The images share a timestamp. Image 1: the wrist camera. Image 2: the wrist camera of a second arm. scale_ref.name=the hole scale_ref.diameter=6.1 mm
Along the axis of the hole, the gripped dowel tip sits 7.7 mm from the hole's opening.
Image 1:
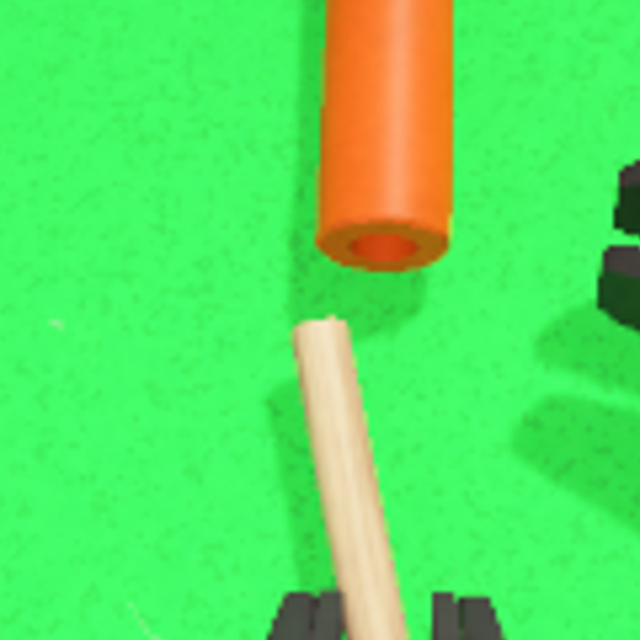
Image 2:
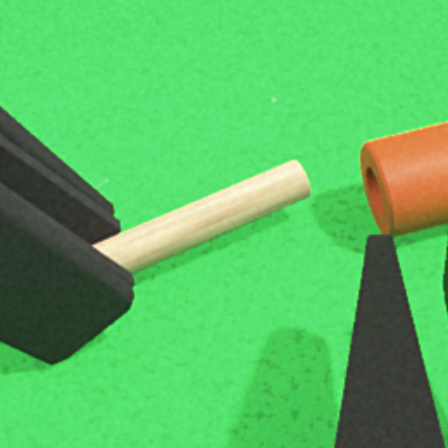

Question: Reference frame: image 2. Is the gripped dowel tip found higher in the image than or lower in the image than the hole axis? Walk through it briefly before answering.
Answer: Leading end at [301, 178], hole at [374, 190]
Gap along the axis ≈ 7.7 mm
Pushed straight in, it lands at [360, 164]
Its miss has a component of 29.4 px up in the image
Scale that way ≈ 8.15 px/mm
Offset = 29.4 / 8.15 = 3.6 mm
Answer: higher
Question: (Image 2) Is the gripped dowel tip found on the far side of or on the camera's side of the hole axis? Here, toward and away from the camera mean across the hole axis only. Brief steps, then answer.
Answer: Image 2: leading end at [301, 178], hole at [374, 190]
Image 1: leading end at [318, 329], hole at [383, 247]
Let g be the gap along the axis, d the offset away from image 2's camera, and s the offset downward in image 2
s ≈ -3.6 mm
In image 2 it looks 8.4 mm out along the axis: 0.98 g + 0.21 d = 8.4
In image 1 it looks -5.5 mm across the axis (right is positive): -0.72 d + 0.69 s = -5.5
Solving: g = 7.7 mm, d = 4.2 mm
Answer: far side
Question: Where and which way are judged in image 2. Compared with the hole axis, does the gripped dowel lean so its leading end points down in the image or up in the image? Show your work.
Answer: Leading end at [301, 178]
20 mm back along its center line: [155, 241]
If it were straight, that would be at [144, 217]
The difference has a component of 26.2 px down in the image
At about 8.28 px/mm, that's 26.2 / 8.28 = 3.2 mm
Its back end leans asin(3.2 / 20) = 9° that way, so its leading end points up in the image
Answer: up
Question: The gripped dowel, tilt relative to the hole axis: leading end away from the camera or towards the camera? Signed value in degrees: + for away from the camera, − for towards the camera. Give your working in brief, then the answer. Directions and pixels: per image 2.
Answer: If it were straight, the gripped dowel would be seen about 81° from end-on
It's seen about 73° from end-on
Its back end leans 81 - 73 = 8° towards the camera, so its leading end points away from the camera
Answer: 8
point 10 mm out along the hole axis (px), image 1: [381, 354]
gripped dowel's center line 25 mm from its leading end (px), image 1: [372, 610]
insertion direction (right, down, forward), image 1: [0.01, -0.96, 0.29]
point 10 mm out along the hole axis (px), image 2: [295, 210]
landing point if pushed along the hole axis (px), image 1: [321, 247]
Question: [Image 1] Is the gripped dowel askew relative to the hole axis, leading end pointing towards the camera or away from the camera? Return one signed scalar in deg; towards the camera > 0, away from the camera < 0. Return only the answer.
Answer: 1
